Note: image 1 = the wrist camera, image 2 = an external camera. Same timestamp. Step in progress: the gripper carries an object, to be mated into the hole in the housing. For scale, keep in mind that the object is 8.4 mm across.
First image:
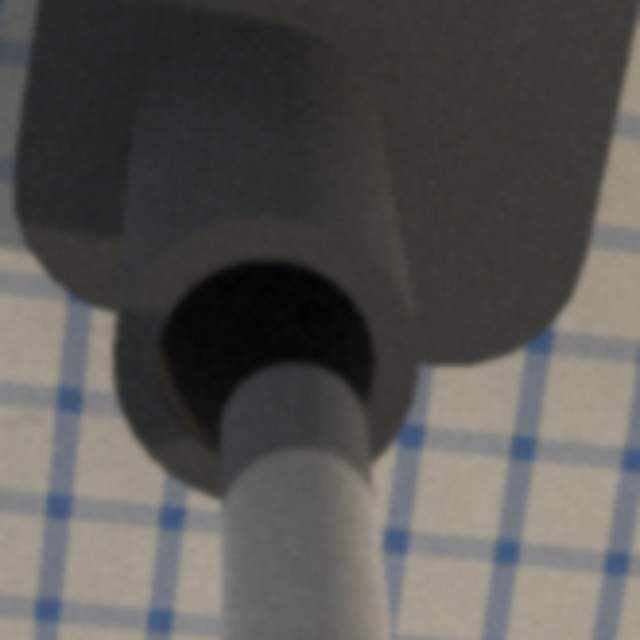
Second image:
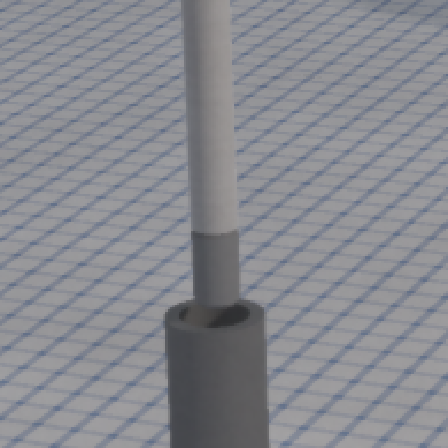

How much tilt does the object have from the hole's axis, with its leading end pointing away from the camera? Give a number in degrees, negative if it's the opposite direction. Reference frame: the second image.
0.0
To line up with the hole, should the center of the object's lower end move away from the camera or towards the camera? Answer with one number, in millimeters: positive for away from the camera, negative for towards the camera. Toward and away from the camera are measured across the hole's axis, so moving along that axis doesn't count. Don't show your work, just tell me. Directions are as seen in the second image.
3.0
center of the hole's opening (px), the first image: x=266, y=363
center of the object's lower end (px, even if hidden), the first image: x=293, y=426
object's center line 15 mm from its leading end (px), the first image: x=299, y=525
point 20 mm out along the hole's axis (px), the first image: x=271, y=490
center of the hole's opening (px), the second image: x=214, y=314
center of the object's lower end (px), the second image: x=217, y=302
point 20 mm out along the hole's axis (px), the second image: x=210, y=209
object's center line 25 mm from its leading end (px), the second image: x=212, y=169
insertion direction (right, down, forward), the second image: [0.03, 0.92, 0.38]
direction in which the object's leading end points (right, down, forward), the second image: [0.03, 0.92, 0.38]
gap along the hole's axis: 3.4 mm
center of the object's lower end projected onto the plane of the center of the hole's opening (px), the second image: x=218, y=320
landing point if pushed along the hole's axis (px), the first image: x=292, y=405
